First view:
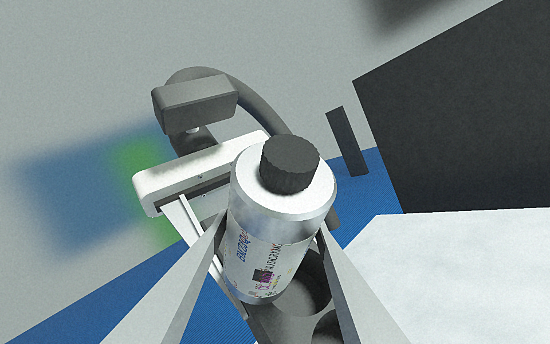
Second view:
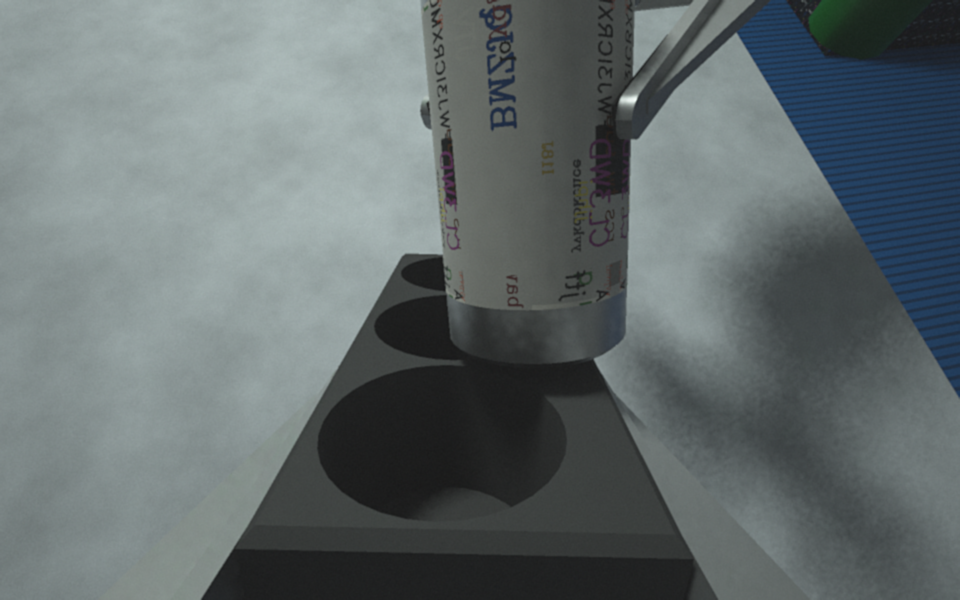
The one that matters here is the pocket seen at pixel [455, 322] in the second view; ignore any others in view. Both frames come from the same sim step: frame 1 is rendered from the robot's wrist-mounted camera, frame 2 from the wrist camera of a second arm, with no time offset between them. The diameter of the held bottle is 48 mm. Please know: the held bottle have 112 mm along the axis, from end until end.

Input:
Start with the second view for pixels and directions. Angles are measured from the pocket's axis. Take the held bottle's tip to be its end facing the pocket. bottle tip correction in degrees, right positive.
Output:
-6
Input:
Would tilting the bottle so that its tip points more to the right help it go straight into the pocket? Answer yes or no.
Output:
no
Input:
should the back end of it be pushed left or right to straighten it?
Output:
right
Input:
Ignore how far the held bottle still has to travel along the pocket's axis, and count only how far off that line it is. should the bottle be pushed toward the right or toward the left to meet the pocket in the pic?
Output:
toward the left
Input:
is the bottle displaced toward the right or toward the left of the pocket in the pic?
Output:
toward the right
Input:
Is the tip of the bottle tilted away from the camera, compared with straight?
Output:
No
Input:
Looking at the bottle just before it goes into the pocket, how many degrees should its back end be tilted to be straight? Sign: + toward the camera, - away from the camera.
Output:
+4°
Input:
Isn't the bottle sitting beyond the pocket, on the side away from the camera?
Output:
No
